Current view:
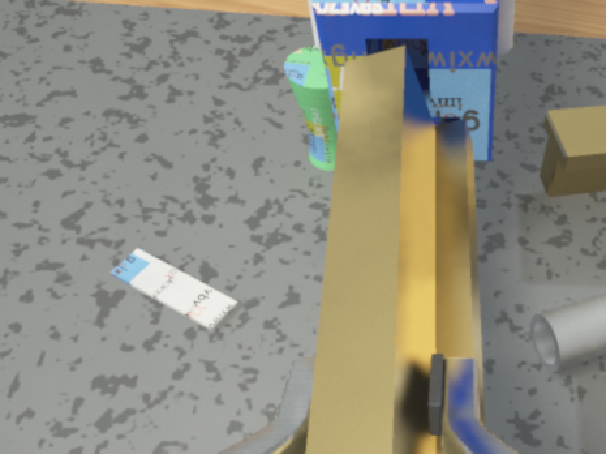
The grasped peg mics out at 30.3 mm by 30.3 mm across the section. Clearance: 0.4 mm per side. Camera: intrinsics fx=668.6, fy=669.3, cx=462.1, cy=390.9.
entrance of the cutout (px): (401, 94)
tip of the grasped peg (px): (397, 106)
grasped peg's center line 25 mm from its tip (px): (395, 179)
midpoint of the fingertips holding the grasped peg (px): (387, 368)
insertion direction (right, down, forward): [0.00, -0.87, 0.49]
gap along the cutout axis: 13.0 mm
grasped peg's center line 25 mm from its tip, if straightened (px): (392, 178)
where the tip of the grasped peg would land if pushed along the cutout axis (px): (400, 72)
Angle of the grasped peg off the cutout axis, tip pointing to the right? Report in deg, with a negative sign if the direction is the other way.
-1
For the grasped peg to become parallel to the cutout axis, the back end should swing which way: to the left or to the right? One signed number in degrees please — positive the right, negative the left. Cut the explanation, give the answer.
-1
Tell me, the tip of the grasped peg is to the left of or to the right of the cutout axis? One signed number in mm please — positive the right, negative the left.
-0.7
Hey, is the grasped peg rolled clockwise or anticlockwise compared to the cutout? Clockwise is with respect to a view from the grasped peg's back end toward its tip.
anticlockwise
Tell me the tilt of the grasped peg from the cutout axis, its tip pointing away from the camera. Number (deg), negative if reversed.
0
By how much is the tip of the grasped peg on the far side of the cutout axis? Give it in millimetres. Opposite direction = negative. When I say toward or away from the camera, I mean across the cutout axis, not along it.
-6.3
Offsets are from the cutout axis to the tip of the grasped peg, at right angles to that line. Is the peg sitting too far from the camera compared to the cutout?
No
